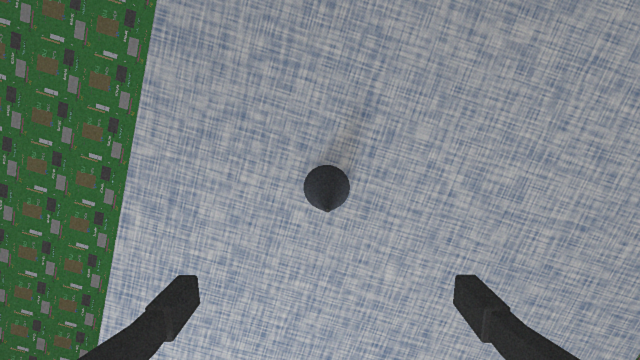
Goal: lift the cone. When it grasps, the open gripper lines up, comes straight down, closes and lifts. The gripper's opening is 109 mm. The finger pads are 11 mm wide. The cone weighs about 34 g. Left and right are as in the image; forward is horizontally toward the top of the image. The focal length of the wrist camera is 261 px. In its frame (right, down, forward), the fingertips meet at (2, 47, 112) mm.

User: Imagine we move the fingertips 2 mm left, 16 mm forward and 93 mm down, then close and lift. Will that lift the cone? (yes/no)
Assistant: yes

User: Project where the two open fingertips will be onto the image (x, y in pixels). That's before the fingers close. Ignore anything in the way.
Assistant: (252, 199) and (393, 198)

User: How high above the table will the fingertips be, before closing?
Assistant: 43 mm
